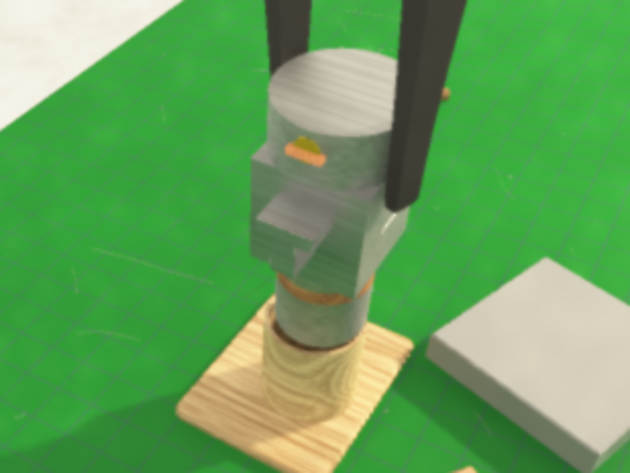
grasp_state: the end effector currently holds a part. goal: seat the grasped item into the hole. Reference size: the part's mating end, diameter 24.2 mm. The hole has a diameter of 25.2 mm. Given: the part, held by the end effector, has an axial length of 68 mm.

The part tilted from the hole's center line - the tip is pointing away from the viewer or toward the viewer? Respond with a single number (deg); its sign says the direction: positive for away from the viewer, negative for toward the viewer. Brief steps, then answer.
Tip at (320, 313)
50 mm back along its center line: (336, 162)
If it were straight, that would be at (339, 152)
The difference has a component of 9.7 px toward the viewer
At about 2.59 px/mm, that's 9.7 / 2.59 = 3.7 mm
Its top leans asin(3.7 / 50) = 4° that way, so its tip points away from the viewer
So: 4

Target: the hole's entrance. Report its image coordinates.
(315, 317)

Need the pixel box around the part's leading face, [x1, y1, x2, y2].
[277, 282, 364, 347]

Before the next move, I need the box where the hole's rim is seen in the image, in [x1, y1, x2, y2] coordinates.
[268, 286, 362, 351]

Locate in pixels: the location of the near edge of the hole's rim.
(311, 351)

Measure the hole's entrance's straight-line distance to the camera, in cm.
22.1 cm

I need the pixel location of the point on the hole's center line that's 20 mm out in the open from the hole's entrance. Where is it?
(321, 261)

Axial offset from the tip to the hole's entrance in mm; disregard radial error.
3.4 mm

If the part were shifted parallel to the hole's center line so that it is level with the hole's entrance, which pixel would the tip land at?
(319, 322)
